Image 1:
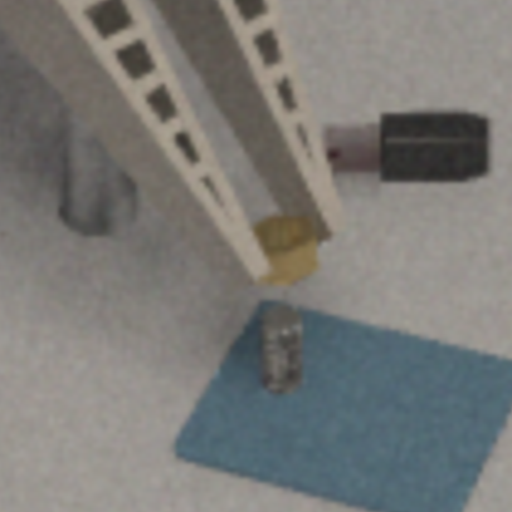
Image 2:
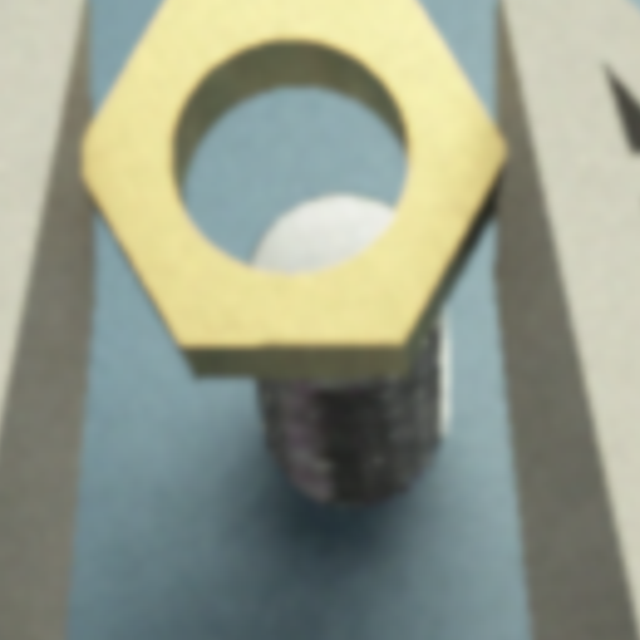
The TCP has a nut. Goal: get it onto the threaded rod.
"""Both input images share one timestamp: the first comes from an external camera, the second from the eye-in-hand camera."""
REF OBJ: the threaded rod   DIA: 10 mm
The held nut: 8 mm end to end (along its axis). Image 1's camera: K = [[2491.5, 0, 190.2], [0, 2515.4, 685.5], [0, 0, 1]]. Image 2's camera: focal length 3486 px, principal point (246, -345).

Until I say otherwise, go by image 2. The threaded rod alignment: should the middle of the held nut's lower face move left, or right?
right

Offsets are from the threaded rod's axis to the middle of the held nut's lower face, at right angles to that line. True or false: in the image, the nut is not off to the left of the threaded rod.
False

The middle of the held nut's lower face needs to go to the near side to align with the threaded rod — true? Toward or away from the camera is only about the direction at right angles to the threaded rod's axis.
no

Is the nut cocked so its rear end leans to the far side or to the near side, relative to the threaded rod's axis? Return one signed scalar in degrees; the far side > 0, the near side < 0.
-9.2
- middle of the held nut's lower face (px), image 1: (282, 266)
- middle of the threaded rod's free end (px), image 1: (280, 318)
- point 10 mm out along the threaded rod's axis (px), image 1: (280, 284)
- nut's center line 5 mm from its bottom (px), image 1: (280, 247)
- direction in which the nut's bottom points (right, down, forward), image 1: [0.12, 0.75, 0.65]
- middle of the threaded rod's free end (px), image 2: (342, 285)
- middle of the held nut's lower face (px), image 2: (299, 200)
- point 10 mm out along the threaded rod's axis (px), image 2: (334, 205)
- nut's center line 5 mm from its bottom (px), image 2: (294, 173)
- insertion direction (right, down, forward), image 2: [0.06, 0.52, 0.85]
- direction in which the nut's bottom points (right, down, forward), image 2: [0.06, 0.37, 0.93]
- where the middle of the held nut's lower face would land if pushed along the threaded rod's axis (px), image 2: (312, 310)
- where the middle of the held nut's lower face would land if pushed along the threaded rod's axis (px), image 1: (282, 313)

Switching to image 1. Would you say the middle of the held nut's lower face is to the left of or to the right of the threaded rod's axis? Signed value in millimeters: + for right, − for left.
0.4
